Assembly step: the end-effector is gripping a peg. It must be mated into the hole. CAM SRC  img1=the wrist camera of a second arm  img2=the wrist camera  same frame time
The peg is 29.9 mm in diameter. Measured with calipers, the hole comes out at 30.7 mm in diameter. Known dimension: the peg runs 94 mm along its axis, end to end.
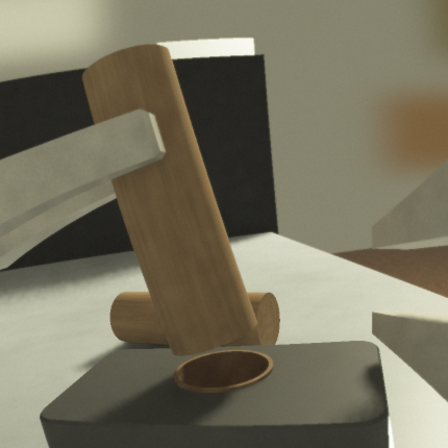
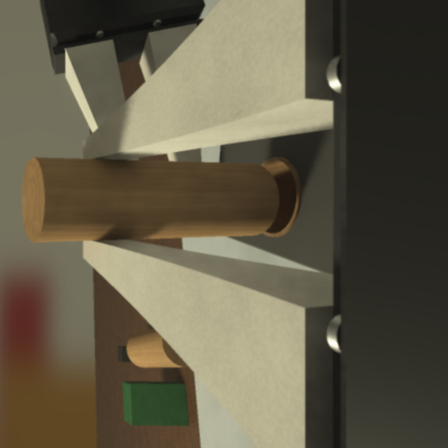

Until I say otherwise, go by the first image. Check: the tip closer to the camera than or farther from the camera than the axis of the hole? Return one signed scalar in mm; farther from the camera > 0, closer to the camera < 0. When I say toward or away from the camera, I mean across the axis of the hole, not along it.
1.7
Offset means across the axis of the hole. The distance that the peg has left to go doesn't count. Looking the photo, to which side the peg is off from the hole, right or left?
Left
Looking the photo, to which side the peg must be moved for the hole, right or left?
Right
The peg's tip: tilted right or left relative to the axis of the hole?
Right
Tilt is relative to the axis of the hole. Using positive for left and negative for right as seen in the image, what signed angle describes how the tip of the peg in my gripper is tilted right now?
-12°
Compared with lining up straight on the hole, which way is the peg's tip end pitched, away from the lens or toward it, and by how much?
Toward the lens, 5°
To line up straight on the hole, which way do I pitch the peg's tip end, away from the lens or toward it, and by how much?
Away from the lens, 5°
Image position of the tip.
(214, 336)
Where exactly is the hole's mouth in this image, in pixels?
(223, 368)
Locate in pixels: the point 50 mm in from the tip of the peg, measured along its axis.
(163, 190)
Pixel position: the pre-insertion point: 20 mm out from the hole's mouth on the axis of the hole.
(214, 310)
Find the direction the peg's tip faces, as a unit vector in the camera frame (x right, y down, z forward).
[0.30, 0.94, 0.18]
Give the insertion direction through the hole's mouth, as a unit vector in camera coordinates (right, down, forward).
[0.08, 0.97, 0.22]
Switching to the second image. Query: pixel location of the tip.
(249, 199)
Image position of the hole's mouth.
(272, 197)
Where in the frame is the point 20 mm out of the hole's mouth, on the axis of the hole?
(225, 195)
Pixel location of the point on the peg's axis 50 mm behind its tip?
(142, 199)
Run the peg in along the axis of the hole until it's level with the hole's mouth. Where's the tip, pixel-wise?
(274, 200)
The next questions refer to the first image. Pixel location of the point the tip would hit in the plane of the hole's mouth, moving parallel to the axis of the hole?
(219, 366)
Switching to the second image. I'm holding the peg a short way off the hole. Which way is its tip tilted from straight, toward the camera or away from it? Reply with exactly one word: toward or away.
away
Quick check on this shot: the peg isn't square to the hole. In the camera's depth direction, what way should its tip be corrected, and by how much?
Toward the camera, 13°
